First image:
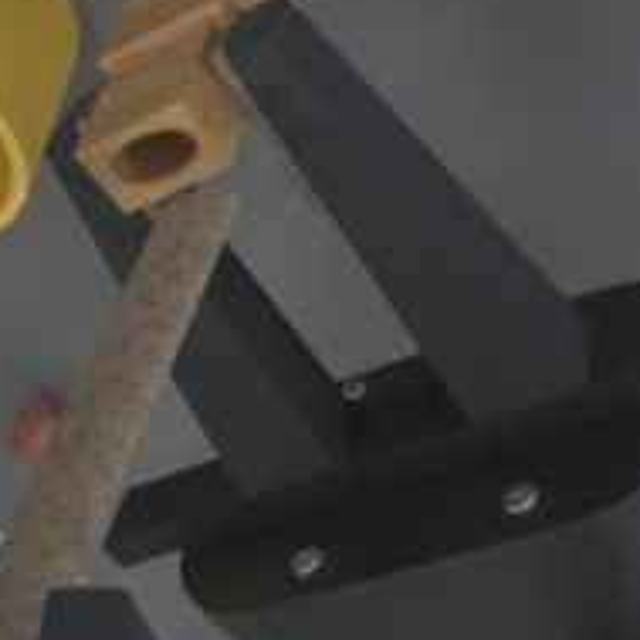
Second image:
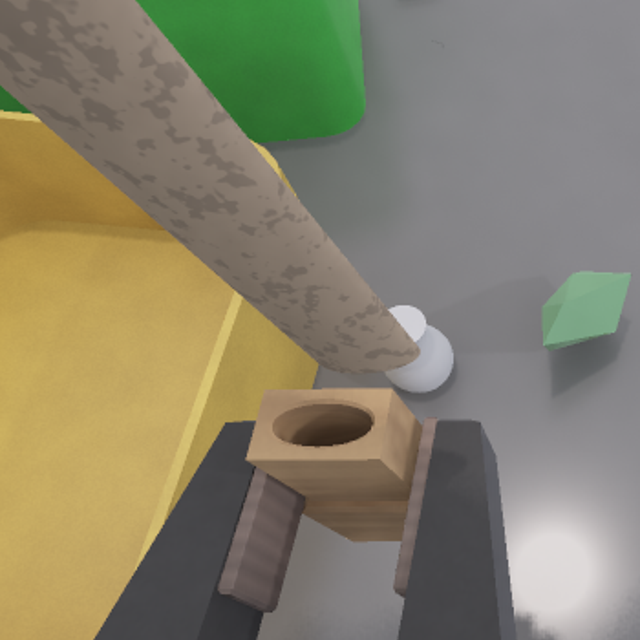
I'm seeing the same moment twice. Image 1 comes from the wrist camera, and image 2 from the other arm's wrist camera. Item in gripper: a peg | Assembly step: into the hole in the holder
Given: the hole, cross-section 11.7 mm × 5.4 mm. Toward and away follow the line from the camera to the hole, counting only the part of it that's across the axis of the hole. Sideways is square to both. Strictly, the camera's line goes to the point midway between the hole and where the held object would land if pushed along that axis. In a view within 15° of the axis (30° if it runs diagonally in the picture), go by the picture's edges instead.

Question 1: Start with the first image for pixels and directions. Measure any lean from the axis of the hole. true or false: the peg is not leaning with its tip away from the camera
true
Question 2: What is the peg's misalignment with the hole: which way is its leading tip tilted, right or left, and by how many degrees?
Right, 3 degrees
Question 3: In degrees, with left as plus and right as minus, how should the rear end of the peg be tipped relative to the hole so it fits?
-3°
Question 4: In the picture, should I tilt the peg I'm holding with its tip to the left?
Yes
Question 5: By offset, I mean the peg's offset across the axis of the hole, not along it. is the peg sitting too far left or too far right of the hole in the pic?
too far right
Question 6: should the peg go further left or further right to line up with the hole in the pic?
further left
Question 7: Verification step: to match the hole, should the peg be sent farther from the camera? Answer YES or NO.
YES
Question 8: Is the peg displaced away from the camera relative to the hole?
No
